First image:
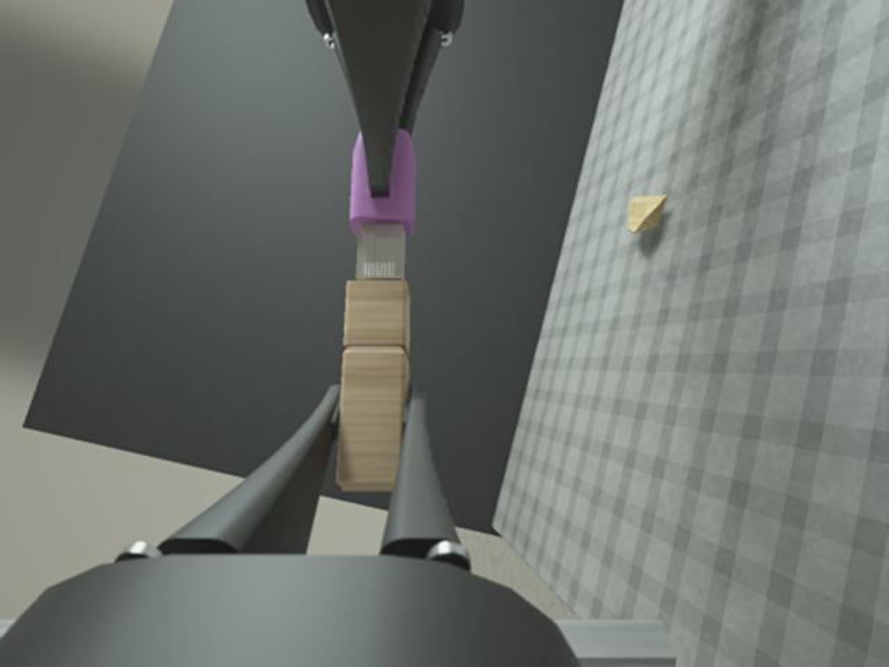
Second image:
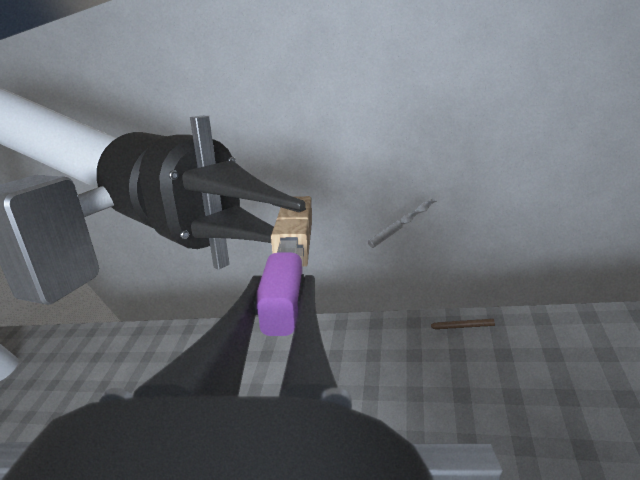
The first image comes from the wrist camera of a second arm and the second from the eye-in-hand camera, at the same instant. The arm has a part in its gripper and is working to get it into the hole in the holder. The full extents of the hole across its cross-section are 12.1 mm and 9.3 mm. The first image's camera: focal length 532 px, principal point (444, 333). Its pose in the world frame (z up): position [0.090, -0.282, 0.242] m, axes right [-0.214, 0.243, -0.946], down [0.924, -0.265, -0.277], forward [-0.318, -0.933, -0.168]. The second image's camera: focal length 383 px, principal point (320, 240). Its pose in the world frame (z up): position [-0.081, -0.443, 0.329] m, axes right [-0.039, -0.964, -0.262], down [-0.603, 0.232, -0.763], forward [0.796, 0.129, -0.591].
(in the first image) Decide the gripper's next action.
It's lined up and straight, so push it straight in.
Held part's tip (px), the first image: (380, 282)
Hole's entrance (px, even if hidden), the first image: (380, 290)
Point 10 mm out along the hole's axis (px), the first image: (381, 254)
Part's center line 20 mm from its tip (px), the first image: (383, 212)
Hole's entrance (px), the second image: (289, 250)
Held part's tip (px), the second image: (289, 253)
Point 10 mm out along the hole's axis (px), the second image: (287, 262)
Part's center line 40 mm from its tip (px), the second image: (277, 313)
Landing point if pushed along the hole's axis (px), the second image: (289, 250)
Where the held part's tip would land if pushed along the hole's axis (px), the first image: (380, 290)
